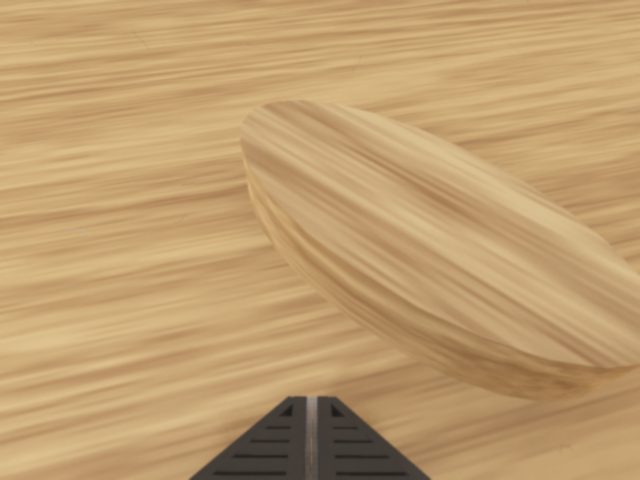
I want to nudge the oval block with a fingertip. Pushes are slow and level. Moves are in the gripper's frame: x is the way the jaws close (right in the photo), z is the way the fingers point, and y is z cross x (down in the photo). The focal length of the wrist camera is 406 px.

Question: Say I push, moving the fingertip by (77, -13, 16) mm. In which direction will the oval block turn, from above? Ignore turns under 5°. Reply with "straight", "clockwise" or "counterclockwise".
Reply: counterclockwise
